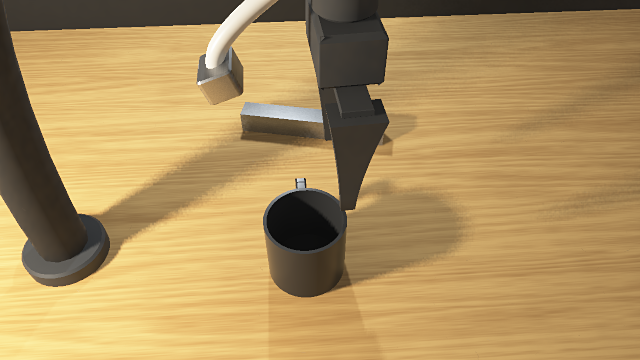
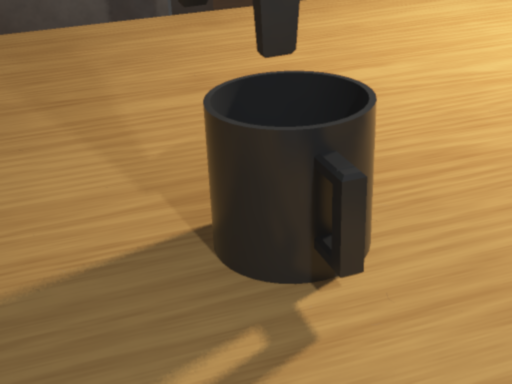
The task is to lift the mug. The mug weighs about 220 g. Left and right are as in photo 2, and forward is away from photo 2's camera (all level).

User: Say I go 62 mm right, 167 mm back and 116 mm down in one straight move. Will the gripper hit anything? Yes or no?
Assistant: Yes
